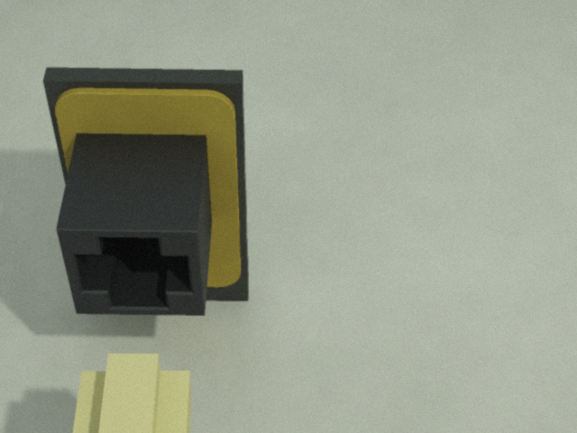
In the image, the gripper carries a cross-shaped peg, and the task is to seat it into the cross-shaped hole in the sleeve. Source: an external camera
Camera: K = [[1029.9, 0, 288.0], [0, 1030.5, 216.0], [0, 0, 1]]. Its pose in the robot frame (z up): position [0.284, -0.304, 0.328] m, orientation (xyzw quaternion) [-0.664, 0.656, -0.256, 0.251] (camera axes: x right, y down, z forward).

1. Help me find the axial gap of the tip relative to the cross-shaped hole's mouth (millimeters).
40.8 mm
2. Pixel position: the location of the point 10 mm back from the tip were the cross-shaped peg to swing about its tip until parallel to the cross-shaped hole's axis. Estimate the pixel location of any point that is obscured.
x=133, y=414
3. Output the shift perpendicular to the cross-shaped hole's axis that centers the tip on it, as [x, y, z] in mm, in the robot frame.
[0.0, 5.5, -0.3]
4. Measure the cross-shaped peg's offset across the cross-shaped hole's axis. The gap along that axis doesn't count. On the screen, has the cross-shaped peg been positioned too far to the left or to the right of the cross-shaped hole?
It has been positioned too far to the right.
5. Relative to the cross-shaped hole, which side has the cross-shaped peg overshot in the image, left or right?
Right
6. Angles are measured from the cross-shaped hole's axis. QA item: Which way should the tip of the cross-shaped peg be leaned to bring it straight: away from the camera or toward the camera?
The tip should be leaned 1.6° toward the camera.
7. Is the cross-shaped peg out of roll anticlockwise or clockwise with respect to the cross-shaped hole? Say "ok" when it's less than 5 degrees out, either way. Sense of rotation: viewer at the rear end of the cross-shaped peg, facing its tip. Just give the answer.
ok
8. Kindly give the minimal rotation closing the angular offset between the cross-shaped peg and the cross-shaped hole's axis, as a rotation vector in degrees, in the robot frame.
[0, -1, -2]
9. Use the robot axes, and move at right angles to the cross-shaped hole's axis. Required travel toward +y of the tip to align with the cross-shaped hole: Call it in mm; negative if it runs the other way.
5.5
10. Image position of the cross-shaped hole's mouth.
x=133, y=275
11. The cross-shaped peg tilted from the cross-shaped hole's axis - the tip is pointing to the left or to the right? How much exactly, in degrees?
left, 1.4 degrees
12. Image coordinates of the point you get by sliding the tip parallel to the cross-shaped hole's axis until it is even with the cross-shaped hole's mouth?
x=151, y=274
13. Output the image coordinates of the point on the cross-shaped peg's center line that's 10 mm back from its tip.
x=134, y=414
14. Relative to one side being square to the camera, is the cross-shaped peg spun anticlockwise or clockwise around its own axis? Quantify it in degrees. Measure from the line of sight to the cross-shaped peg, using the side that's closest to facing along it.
anticlockwise, 7.6 degrees
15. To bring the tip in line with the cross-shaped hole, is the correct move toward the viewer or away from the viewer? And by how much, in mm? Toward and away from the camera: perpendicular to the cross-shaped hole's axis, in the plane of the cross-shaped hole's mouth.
away, 1.2 mm
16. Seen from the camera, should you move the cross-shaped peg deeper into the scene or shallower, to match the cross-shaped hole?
Deeper
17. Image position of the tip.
x=137, y=384
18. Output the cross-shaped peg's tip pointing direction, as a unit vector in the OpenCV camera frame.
[-0.02, -0.73, 0.69]
